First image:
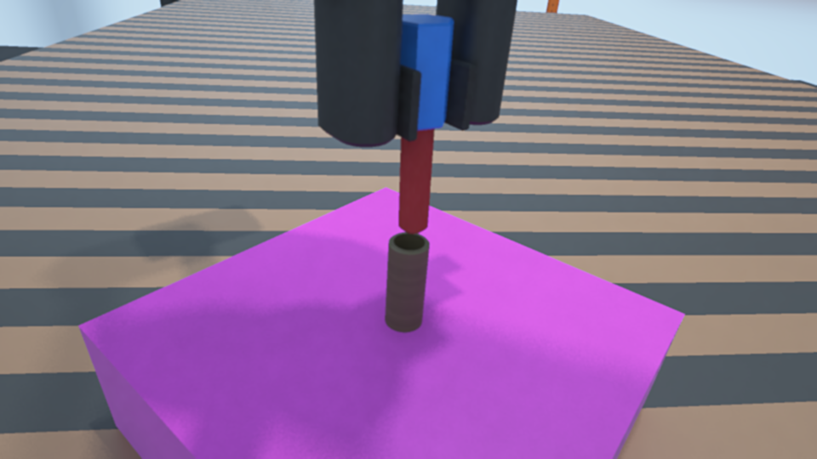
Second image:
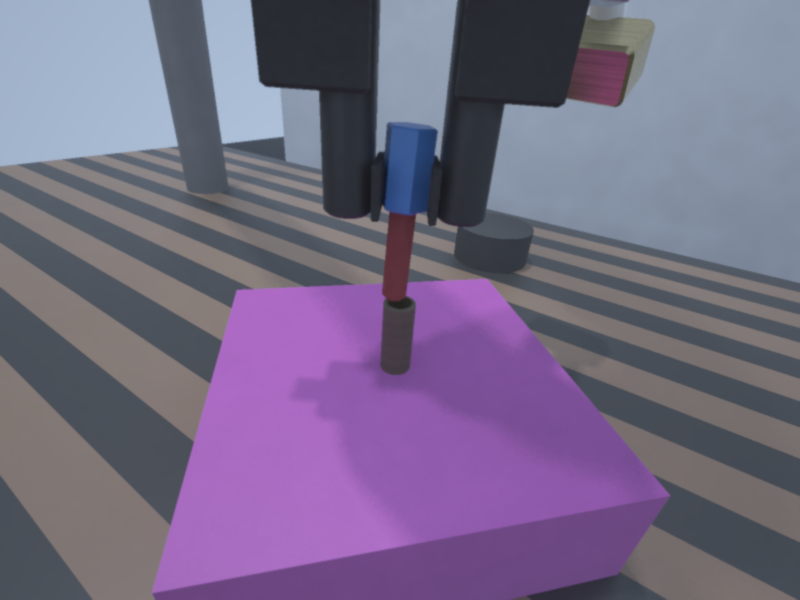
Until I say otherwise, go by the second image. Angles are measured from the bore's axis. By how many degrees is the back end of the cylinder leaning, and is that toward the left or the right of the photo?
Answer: 2°, toward the right.
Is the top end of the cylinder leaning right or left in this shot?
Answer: Right.
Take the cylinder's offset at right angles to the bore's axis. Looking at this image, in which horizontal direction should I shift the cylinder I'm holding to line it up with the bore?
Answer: To the right.
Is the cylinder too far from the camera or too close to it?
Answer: Too close to the camera, by 1 mm.
